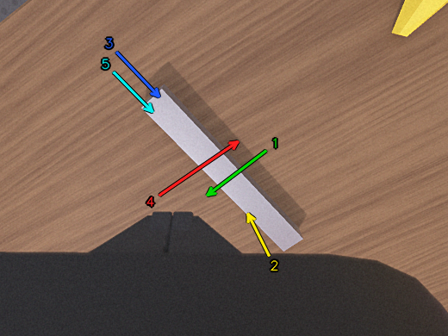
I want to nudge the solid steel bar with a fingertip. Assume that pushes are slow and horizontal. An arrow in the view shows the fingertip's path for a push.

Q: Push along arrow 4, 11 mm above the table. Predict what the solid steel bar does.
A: It slides, and turns clockwise by about 30° (seen from above).
